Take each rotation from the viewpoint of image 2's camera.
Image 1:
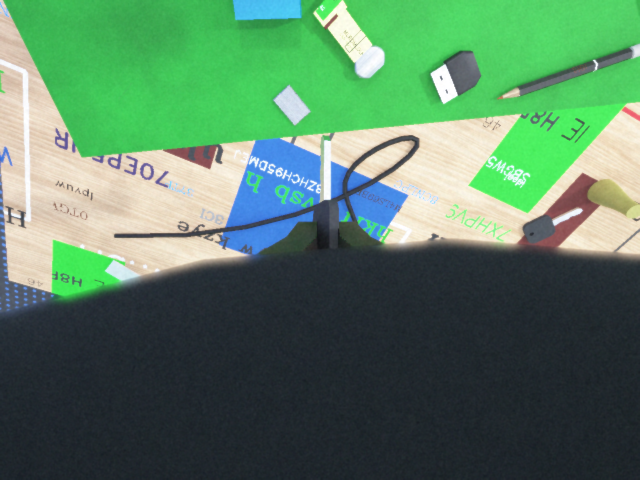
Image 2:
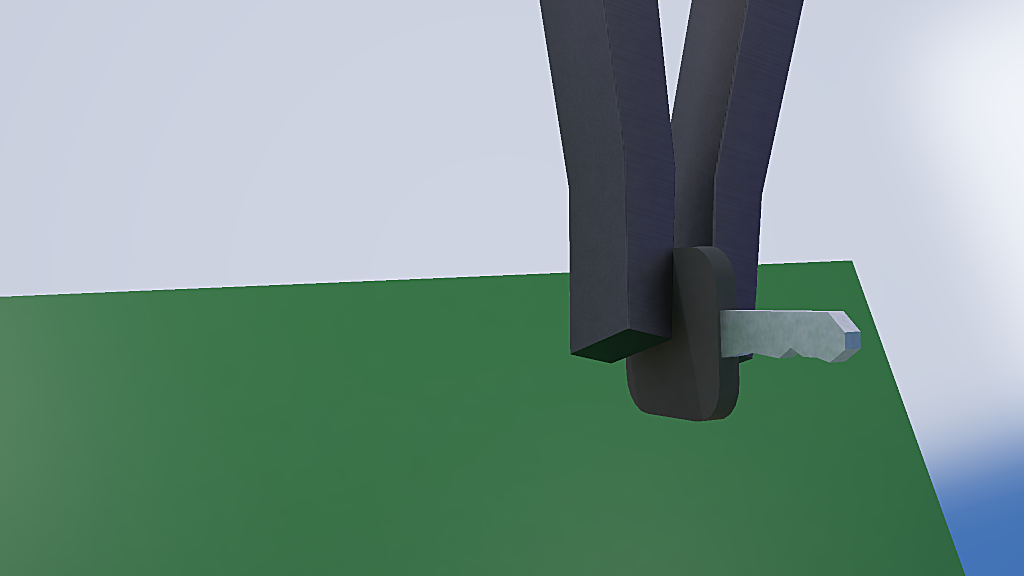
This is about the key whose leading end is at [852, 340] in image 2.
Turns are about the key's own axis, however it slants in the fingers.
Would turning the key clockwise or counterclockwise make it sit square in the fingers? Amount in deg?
Clockwise, 15 degrees
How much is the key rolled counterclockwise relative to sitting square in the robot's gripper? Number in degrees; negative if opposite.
15
